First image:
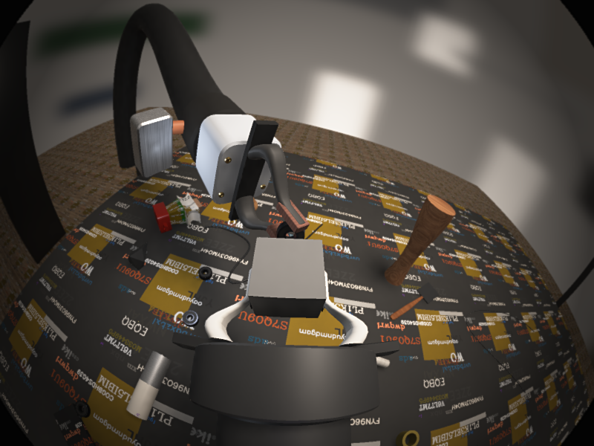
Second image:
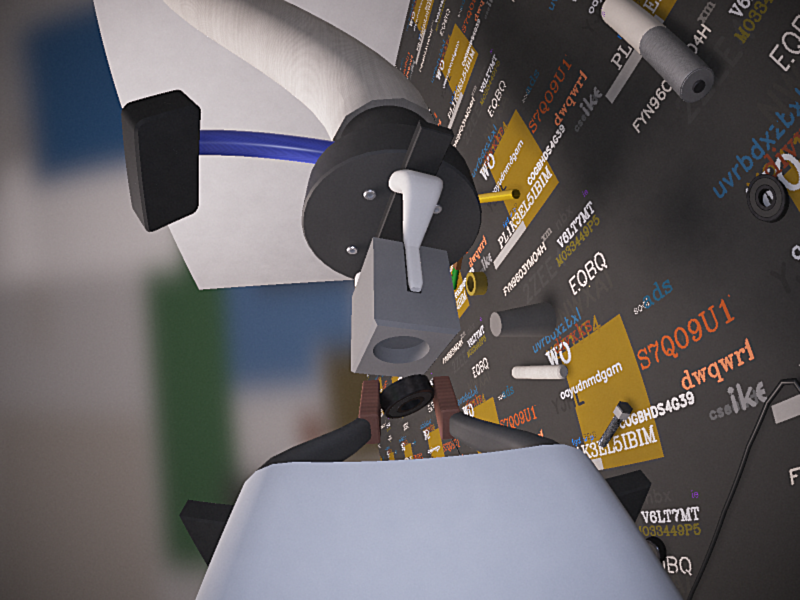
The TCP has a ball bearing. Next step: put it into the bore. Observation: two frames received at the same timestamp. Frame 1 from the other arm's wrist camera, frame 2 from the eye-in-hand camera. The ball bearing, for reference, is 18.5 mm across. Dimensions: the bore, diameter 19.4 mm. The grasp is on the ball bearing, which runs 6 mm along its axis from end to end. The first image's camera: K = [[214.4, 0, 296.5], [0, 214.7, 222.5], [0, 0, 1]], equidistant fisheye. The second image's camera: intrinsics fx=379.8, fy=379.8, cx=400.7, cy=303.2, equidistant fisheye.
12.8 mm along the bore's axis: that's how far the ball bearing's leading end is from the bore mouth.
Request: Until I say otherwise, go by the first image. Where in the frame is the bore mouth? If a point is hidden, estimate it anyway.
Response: [283, 250]

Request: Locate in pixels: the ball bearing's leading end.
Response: [290, 236]

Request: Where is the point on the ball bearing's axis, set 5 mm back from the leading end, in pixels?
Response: [290, 232]

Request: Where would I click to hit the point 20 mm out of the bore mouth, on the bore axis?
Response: [284, 226]

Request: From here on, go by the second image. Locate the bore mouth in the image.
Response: [401, 350]

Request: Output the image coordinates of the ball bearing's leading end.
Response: [403, 390]

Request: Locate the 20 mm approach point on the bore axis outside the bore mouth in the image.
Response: [404, 405]

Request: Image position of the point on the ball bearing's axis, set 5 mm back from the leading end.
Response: [409, 402]

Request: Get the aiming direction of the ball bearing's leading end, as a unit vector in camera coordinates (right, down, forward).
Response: [-0.40, -0.72, 0.56]

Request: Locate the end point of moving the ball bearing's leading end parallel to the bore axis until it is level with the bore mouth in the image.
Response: [401, 356]

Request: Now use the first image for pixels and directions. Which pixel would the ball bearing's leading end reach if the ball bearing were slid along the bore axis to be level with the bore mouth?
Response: [290, 252]

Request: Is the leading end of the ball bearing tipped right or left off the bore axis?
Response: right

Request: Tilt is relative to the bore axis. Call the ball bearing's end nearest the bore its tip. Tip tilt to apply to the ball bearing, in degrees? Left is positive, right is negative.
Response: +8°

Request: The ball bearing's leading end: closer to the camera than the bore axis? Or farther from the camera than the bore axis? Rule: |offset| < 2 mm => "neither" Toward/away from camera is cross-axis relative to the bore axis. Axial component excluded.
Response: neither

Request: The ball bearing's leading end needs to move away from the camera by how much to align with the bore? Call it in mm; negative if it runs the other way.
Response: -1.3

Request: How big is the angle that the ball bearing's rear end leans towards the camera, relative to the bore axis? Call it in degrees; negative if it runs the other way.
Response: -19
